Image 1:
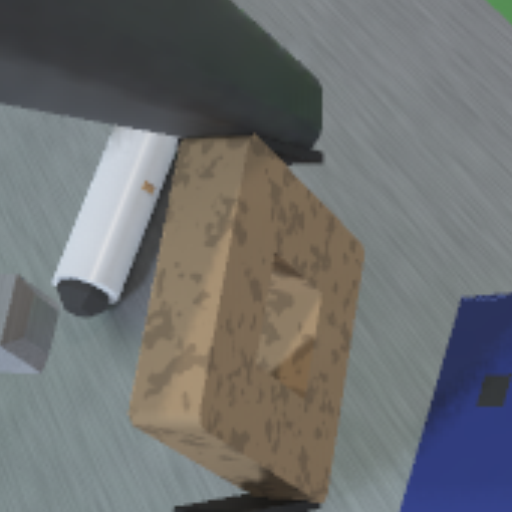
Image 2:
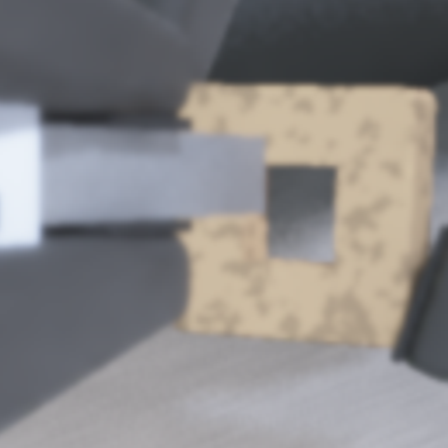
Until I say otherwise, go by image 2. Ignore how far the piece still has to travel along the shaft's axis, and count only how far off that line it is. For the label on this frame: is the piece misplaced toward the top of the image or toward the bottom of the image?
Bottom
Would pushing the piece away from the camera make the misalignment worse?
Yes
